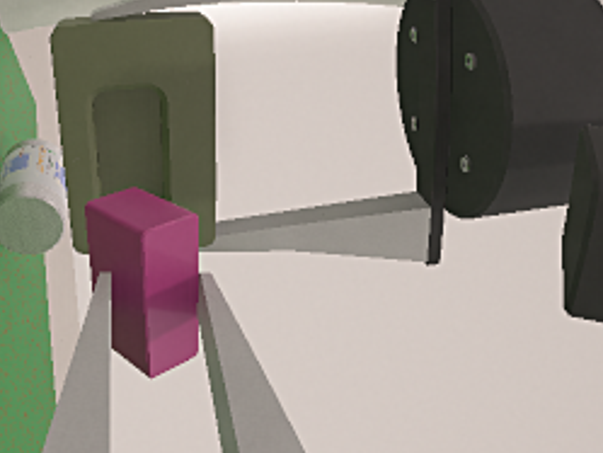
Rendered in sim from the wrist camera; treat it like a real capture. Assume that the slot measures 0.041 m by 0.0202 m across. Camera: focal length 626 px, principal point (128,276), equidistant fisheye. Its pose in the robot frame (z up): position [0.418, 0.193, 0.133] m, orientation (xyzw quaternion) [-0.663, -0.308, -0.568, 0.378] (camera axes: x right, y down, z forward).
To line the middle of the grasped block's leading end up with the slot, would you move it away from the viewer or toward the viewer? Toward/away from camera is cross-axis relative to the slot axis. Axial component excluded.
Toward

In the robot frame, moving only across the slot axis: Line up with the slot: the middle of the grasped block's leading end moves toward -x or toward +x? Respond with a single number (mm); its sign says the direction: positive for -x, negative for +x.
+4.8

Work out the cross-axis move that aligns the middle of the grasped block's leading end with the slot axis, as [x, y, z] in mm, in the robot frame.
[-4.8, 0.0, 5.2]

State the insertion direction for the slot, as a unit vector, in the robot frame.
[0.00, 1.00, 0.00]

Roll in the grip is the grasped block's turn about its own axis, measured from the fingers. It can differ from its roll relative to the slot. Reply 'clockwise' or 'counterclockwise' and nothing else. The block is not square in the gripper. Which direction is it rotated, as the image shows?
counterclockwise

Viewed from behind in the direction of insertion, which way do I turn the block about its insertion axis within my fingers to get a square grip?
Clockwise

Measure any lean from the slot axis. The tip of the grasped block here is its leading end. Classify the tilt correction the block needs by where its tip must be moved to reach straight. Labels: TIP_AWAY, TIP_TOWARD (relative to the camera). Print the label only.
TIP_TOWARD

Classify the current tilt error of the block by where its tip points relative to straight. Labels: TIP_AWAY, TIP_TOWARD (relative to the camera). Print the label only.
TIP_AWAY
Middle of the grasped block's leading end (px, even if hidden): (116,264)
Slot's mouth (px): (130,156)
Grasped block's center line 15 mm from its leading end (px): (156,290)
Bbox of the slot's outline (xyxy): [90, 89, 165, 219]
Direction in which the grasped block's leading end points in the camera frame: [-0.58, -0.37, 0.72]
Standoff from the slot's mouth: 54.8 mm
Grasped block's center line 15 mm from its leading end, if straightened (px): (116,301)
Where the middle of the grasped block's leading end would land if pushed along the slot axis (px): (115,173)
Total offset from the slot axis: 7.1 mm
